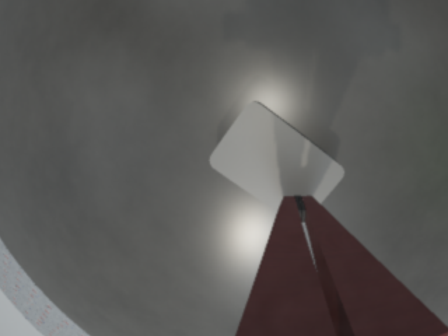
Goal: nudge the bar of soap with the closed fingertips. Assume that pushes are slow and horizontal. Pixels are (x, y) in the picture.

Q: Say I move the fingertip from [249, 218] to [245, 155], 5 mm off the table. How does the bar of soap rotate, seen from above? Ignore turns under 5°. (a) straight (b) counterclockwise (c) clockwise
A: c
